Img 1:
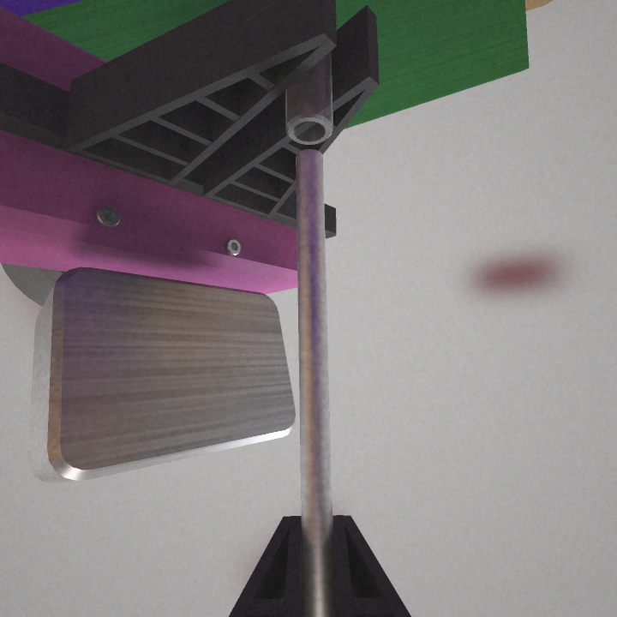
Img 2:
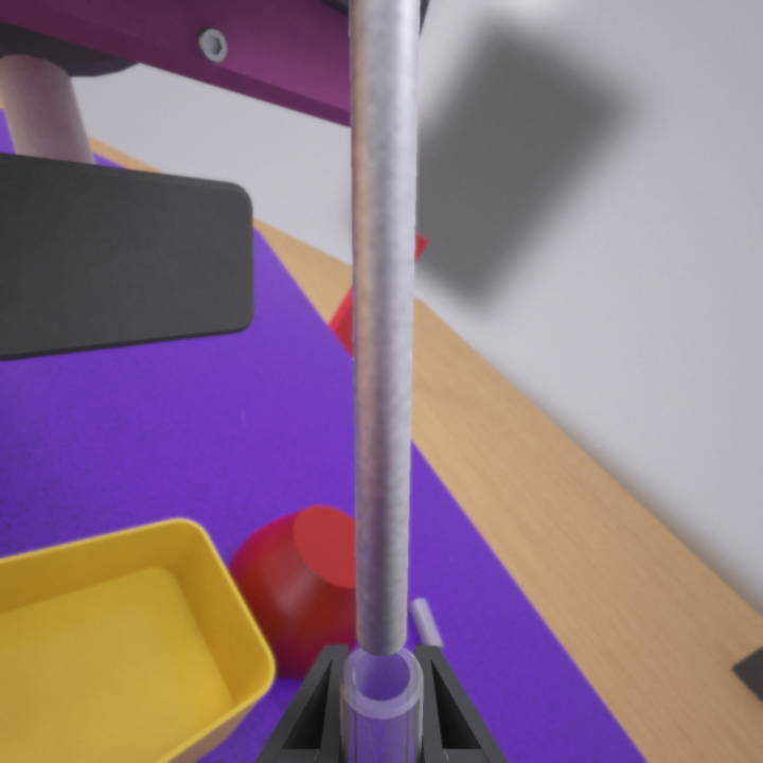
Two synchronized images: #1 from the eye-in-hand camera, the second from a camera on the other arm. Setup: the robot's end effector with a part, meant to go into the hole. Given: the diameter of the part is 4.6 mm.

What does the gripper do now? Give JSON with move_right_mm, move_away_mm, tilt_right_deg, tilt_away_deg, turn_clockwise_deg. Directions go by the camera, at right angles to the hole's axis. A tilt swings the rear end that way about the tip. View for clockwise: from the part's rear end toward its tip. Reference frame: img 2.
{"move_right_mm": 0.0, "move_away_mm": 0.1, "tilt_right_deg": 0, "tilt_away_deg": 0, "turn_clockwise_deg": 0}
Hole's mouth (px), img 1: x=309, y=131
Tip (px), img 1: x=309, y=157
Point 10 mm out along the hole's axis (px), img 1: x=310, y=187
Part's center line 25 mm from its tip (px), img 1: x=312, y=303
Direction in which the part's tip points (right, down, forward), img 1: [-0.02, -0.99, 0.14]
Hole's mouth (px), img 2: x=381, y=673
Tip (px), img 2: x=381, y=635
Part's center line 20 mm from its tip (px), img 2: x=382, y=432
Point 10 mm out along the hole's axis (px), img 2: x=381, y=584
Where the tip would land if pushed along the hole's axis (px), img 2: x=381, y=674
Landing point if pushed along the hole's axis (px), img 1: x=308, y=132
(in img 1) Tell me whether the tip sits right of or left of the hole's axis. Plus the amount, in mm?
0 mm
